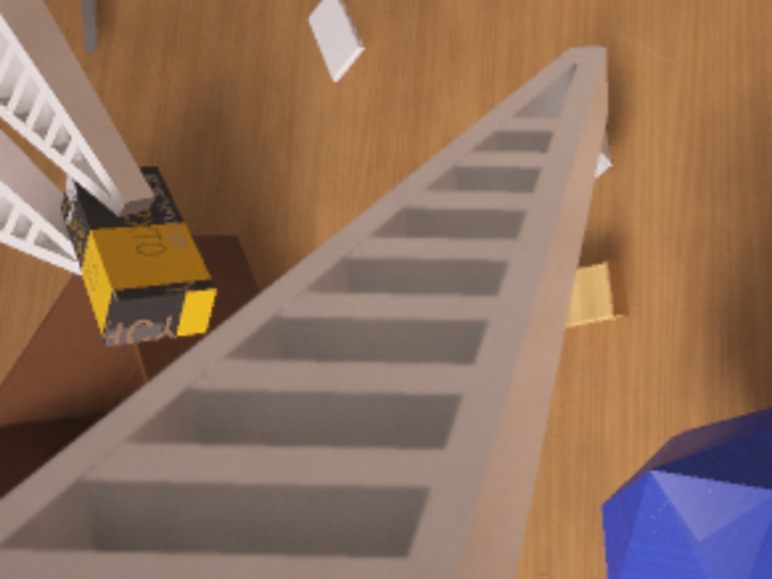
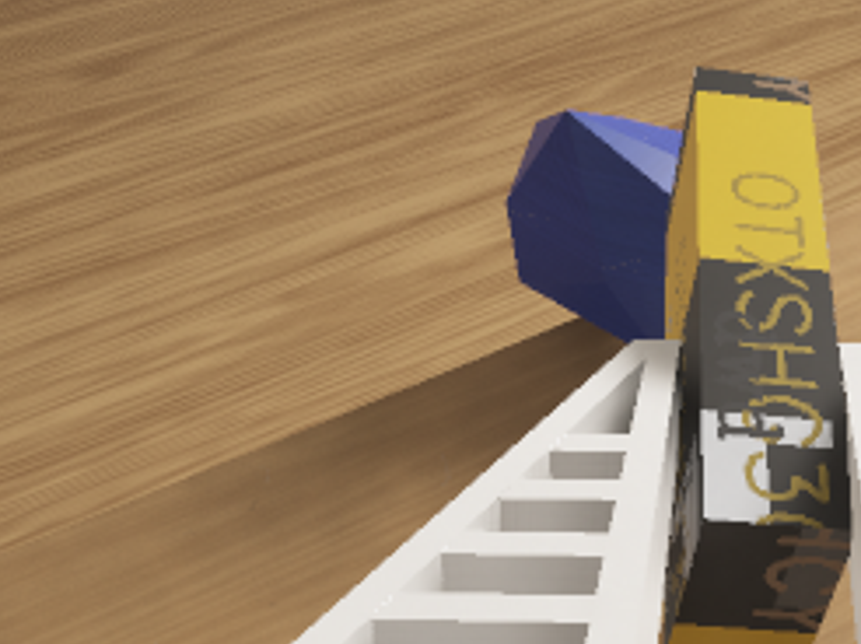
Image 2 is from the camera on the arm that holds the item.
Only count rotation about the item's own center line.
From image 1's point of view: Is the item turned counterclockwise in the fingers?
Yes

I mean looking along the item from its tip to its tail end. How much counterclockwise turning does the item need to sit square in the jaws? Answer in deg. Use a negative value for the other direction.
-10

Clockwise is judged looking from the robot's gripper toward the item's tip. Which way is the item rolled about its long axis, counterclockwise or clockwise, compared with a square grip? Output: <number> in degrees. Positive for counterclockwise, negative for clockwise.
-10
